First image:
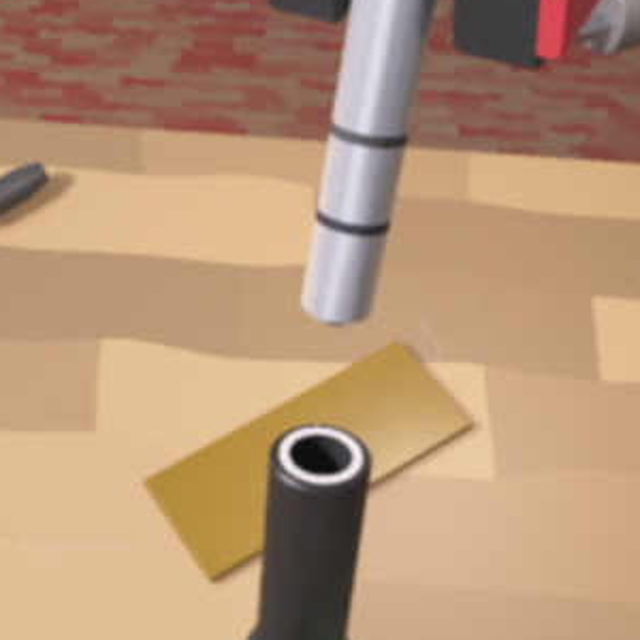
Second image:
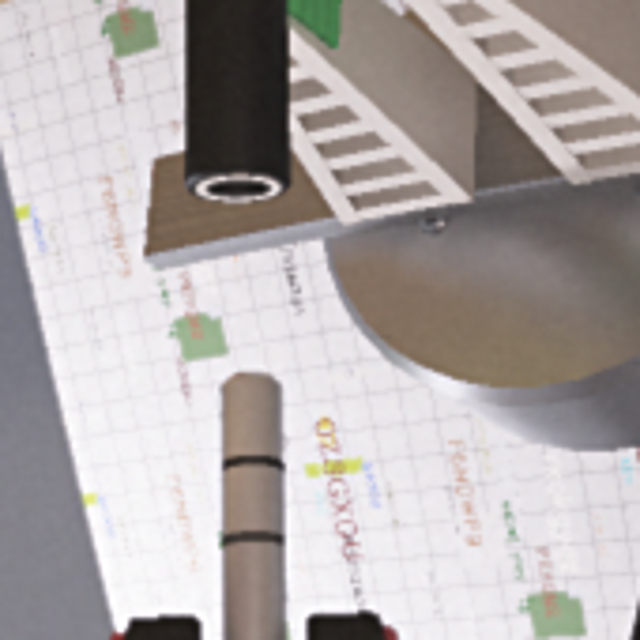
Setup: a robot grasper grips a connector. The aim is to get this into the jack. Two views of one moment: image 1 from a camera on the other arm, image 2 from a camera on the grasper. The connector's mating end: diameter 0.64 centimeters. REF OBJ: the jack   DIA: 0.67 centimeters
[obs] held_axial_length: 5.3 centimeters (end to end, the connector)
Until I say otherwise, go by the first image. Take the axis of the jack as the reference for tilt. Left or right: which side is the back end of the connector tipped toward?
Right

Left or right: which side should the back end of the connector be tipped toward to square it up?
Left

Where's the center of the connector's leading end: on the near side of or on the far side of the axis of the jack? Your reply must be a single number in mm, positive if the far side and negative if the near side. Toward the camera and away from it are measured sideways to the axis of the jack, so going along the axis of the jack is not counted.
-2.5

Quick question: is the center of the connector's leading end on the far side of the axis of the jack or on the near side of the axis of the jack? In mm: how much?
Near side, 2.5 mm

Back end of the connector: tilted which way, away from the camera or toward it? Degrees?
Away from the camera, 9°

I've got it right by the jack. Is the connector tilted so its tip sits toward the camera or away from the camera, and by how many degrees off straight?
Tip toward the camera, 9°

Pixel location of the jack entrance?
(320, 455)

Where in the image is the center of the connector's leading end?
(335, 316)

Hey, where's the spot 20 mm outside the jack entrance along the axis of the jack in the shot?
(338, 291)

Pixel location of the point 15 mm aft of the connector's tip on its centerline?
(365, 154)

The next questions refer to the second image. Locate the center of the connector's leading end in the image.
(251, 378)

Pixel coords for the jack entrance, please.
(238, 188)

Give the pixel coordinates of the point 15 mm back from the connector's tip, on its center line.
(253, 524)

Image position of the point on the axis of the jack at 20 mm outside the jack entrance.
(240, 384)

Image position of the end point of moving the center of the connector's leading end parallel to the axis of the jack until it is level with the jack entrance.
(248, 195)

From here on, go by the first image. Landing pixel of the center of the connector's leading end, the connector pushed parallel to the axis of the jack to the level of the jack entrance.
(318, 471)

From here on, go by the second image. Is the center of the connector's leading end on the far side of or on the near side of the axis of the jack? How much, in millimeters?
Far side, 2.3 mm

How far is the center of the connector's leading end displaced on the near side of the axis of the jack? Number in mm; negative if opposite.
-2.3
